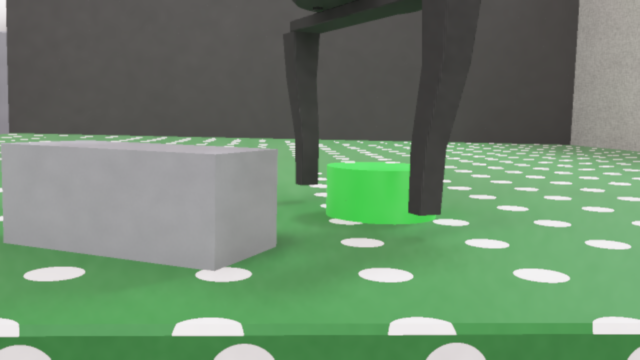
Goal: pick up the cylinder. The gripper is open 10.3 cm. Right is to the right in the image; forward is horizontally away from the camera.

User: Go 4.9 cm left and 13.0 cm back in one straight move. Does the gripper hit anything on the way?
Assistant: Yes.
